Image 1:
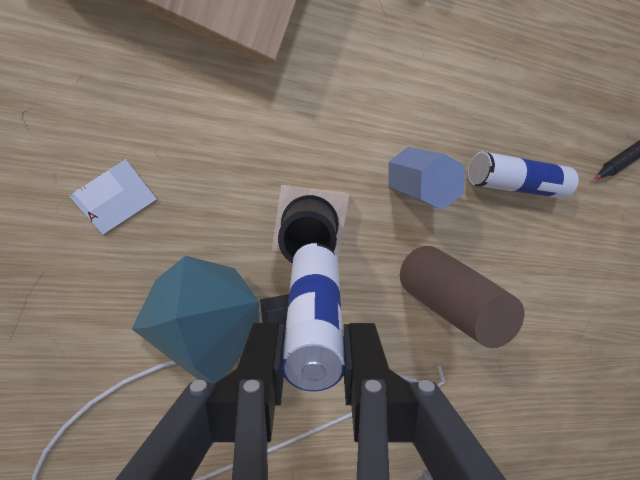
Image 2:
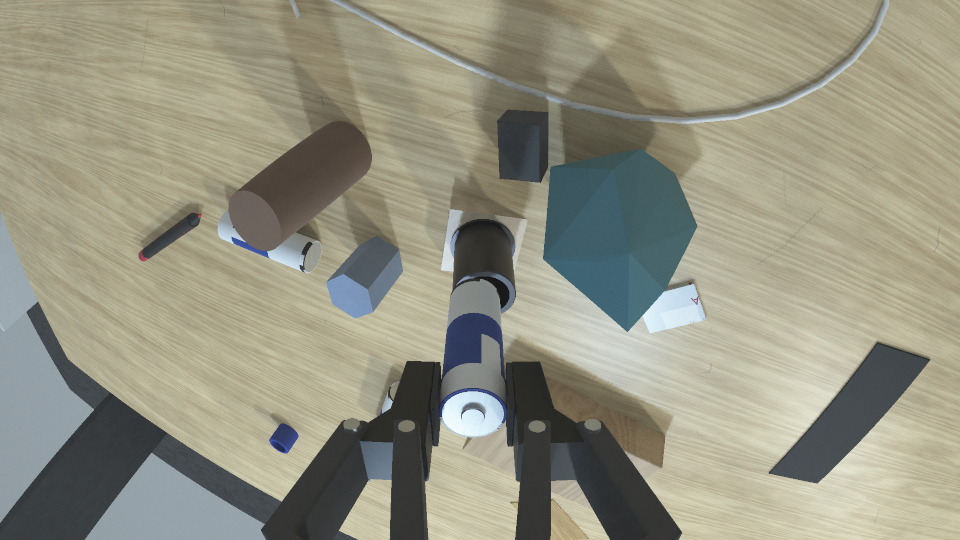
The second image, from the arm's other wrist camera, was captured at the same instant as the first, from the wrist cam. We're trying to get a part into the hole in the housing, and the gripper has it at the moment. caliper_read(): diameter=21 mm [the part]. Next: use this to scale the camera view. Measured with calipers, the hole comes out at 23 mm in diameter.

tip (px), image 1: [315, 263]
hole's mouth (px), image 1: [307, 239]
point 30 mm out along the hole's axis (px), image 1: [304, 256]
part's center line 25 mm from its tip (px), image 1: [314, 292]
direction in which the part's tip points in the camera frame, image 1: [0.00, -0.45, 0.89]
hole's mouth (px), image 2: [484, 295]
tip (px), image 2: [474, 299]
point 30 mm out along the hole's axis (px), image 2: [485, 345]
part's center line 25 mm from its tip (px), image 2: [474, 333]
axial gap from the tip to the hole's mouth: 12 mm
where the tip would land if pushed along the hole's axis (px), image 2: [474, 281]
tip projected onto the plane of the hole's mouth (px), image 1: [315, 256]
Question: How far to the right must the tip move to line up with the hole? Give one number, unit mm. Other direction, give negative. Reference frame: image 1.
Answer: -5
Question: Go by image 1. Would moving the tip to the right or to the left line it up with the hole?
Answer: left
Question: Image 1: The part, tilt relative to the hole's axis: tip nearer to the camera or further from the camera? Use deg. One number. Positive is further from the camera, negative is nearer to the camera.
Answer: -13
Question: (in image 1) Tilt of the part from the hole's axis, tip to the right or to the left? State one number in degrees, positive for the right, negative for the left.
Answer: -2
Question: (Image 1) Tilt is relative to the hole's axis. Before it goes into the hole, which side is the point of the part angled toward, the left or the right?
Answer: It's angled toward the left.
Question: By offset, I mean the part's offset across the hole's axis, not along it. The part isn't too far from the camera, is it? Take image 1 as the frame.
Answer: Yes, it is.
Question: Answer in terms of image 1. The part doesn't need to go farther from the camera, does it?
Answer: No, it doesn't.
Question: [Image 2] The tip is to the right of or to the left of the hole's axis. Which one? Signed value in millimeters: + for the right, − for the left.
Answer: -4
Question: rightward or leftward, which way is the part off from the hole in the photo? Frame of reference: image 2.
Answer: leftward
